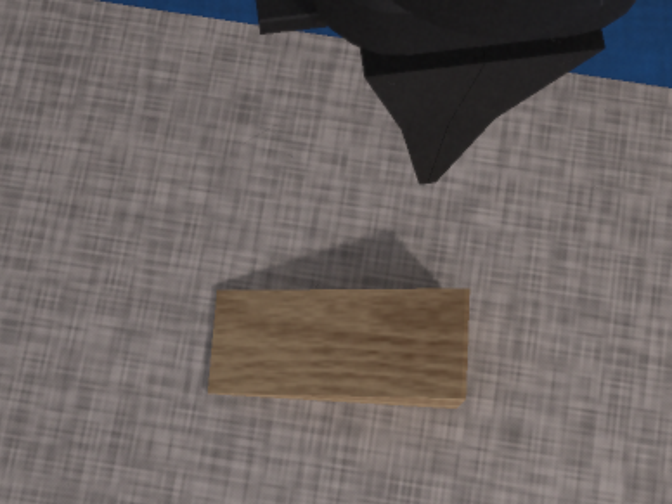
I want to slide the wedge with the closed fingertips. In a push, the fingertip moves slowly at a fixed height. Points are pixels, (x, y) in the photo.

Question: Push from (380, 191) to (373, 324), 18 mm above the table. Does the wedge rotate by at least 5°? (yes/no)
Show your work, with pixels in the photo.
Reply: In the photo, it goes mostly down.
The center of mass is at (370, 347).
The push's line passes through the center of mass.
Pushing down, through the center of mass, slides it with almost no turn.
Answer: no
